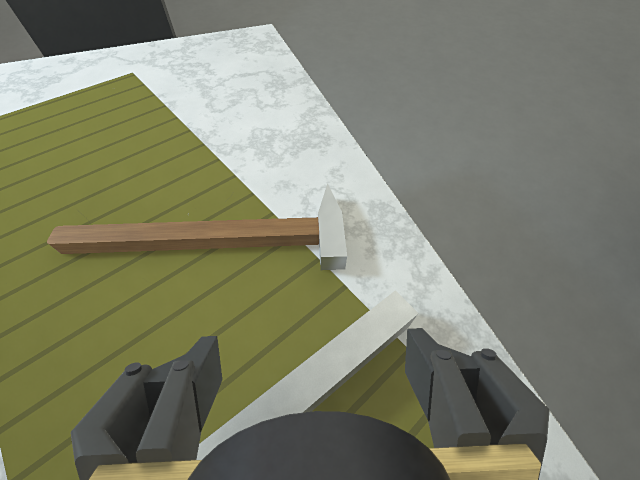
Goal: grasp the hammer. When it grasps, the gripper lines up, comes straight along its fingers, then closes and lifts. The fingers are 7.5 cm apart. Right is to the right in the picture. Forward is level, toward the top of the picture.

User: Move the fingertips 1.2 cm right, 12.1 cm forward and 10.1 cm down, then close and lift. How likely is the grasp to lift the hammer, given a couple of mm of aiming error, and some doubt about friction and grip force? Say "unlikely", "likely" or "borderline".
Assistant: likely

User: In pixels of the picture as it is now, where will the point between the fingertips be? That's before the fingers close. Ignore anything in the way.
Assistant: (330, 245)
